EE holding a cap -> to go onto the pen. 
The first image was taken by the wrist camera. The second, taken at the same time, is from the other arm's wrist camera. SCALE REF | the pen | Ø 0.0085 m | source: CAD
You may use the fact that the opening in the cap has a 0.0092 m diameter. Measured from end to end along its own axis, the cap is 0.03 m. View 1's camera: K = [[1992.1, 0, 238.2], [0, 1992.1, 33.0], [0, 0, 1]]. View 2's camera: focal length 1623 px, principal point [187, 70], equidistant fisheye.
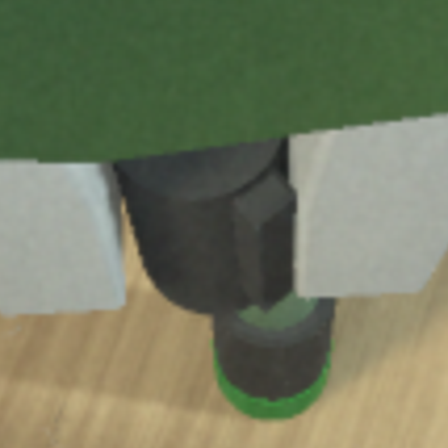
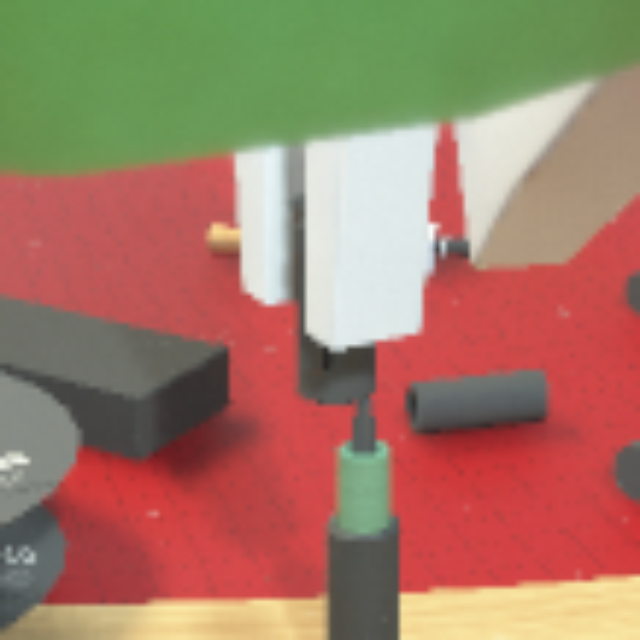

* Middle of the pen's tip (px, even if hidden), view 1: [274, 212]
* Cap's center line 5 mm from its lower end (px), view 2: [336, 360]
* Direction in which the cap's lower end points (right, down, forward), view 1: [0.04, 0.37, 0.93]

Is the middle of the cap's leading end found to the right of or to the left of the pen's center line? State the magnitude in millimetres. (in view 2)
Left, 4.1 mm

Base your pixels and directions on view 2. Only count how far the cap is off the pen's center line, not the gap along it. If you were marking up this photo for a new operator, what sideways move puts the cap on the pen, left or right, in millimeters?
Right, 4.1 mm
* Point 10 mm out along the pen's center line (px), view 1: [274, 172]
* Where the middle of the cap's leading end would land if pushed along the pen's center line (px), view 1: [215, 242]
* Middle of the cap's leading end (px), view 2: [336, 391]
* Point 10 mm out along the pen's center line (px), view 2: [364, 338]
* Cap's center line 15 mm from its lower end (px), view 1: [205, 182]
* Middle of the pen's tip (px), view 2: [364, 400]

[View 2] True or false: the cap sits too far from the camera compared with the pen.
True

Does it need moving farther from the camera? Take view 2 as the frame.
No.
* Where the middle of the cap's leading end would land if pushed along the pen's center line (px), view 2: [336, 392]
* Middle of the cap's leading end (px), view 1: [215, 241]

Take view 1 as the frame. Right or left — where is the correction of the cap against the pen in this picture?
Right

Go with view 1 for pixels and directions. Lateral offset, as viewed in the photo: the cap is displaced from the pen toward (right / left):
Left
